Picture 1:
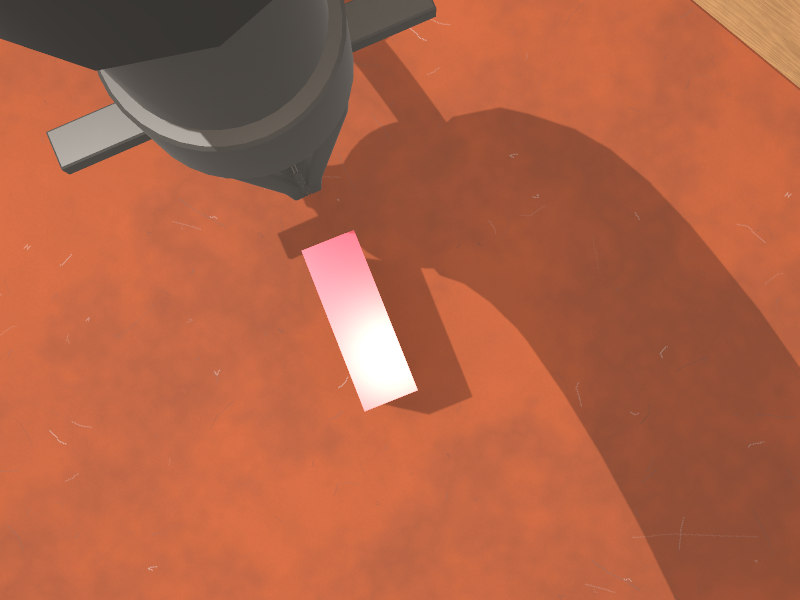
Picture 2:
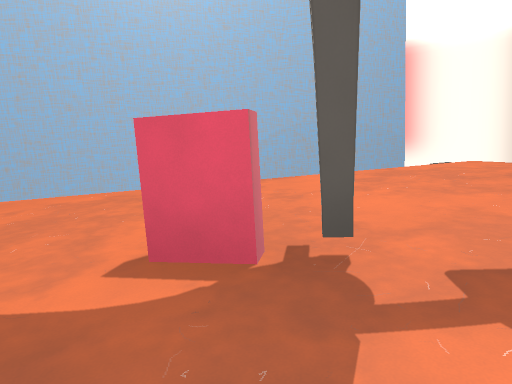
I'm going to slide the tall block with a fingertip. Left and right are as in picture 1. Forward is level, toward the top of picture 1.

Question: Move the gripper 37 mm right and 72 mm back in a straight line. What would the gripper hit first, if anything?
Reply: The tall block
